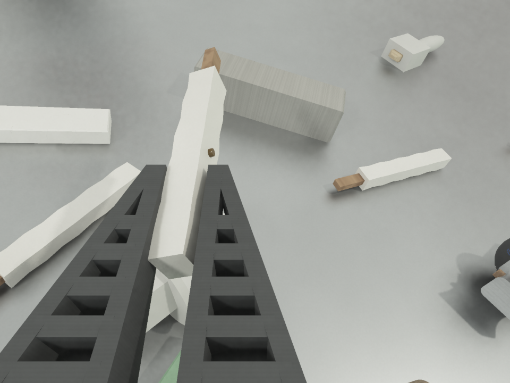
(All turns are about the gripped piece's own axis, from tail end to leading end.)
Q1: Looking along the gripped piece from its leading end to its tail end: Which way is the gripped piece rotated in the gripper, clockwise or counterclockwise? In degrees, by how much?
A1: Clockwise, 19 deg
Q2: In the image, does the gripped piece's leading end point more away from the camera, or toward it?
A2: Away
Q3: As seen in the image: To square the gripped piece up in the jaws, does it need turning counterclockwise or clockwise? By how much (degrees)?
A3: Clockwise, 19 deg
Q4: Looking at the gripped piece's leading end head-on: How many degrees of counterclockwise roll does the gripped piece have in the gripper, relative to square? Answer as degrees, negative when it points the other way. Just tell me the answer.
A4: -19
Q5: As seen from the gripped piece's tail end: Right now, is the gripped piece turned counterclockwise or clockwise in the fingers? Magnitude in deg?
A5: Counterclockwise, 19 deg
